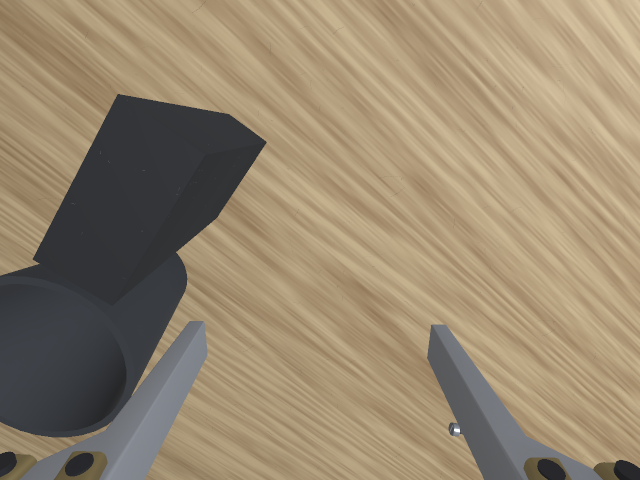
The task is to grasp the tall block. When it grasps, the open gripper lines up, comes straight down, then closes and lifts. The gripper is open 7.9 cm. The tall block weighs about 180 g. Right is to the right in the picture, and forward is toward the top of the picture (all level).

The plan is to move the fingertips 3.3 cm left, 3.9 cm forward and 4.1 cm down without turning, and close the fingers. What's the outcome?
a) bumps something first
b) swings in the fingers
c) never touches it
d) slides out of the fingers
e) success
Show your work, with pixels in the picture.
Open fingertips: [150, 207] and [332, 210]
Their height above the table: 7.8 cm
Way in: a finger hits the tall block at [72, 257].
Answer: a

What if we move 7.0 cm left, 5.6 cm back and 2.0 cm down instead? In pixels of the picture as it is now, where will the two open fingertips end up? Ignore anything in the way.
[79, 420] and [251, 422]

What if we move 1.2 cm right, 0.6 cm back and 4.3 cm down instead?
[261, 298] and [427, 301]

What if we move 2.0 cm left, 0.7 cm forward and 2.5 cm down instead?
[176, 289] and [365, 292]

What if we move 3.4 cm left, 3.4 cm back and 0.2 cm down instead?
[130, 411] and [333, 414]
